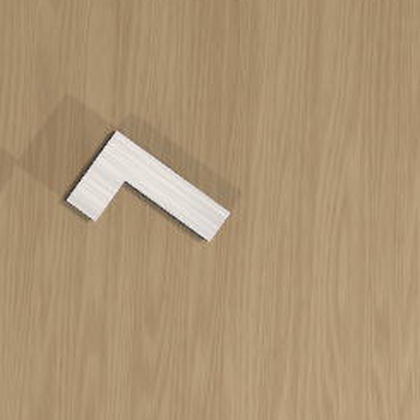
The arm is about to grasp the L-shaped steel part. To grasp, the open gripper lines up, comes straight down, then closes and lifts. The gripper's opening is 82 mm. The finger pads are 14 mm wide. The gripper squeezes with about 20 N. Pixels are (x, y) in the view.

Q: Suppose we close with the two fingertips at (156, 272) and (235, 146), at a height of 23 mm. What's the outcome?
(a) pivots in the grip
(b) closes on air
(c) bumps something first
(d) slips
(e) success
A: b
